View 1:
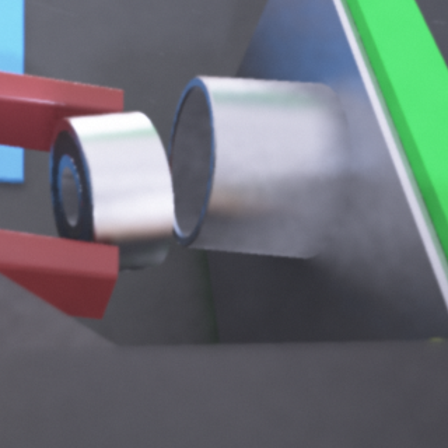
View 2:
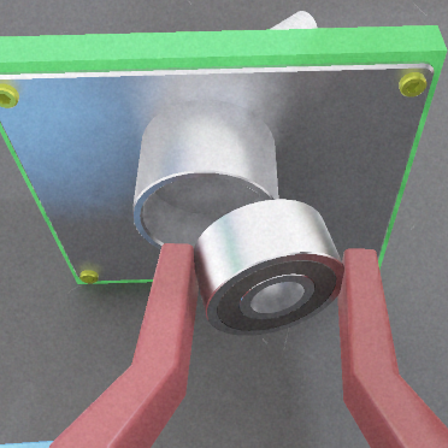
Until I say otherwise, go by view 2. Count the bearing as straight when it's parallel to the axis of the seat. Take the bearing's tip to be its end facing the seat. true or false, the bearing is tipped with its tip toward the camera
false
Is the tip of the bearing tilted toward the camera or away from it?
away
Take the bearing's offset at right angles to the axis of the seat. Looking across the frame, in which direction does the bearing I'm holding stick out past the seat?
To the right.
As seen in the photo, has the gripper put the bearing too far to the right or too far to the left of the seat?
It has put it too far to the right.
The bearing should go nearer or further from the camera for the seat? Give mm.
Further, 6.5 mm.
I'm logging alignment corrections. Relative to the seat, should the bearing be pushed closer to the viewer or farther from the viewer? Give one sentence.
It should be pushed farther from the viewer.
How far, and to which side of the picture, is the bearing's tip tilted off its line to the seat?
14° to the left
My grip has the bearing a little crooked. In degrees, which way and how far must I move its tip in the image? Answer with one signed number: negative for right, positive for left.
-14°
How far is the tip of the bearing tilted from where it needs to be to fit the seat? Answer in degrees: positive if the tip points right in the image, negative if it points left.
-14°
